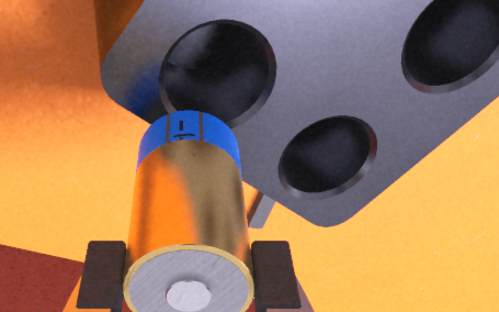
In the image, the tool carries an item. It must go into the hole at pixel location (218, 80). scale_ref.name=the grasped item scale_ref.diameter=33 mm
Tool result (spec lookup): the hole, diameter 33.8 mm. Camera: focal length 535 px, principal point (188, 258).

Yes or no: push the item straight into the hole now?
No. Swing the item's tail end 8 degrees right and 4 degrees farther from the camera, pivoting on its tip. Shift the item 16.4 mm right and 17.1 mm closer to the camera. Then slide it straight in.

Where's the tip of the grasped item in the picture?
(188, 155)

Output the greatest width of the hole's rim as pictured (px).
110

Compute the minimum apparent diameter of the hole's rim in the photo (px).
96

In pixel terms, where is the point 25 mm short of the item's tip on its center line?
(188, 202)

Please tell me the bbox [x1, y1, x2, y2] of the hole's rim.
[164, 26, 270, 127]

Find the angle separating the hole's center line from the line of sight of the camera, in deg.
30

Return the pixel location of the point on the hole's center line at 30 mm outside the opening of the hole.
(239, 133)

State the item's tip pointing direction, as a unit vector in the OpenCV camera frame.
[0.00, -0.70, 0.71]

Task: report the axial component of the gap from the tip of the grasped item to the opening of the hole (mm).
8.6

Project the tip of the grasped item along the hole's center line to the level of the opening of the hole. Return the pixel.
(184, 140)
